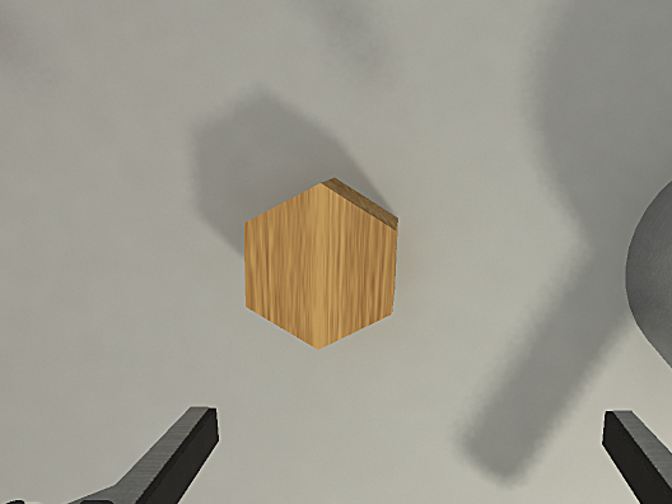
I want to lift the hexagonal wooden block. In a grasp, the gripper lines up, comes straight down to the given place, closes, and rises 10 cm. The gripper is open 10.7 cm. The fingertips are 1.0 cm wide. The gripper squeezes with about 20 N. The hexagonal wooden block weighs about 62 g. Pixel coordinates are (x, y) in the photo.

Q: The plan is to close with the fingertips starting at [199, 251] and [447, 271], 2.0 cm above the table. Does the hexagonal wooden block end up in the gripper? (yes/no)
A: yes
